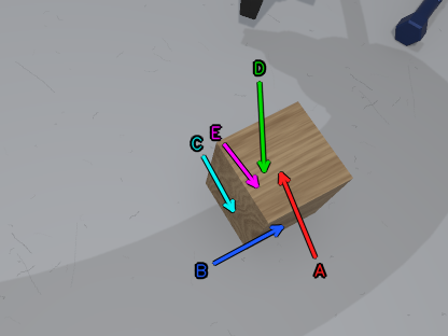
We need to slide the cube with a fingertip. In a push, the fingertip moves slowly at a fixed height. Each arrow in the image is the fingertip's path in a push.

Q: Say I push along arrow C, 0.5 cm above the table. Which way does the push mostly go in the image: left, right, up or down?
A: down

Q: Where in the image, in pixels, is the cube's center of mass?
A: [270, 181]

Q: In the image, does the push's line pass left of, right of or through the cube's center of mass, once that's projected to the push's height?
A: Left of it

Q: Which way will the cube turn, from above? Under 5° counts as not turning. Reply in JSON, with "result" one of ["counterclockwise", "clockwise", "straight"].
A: {"result": "counterclockwise"}
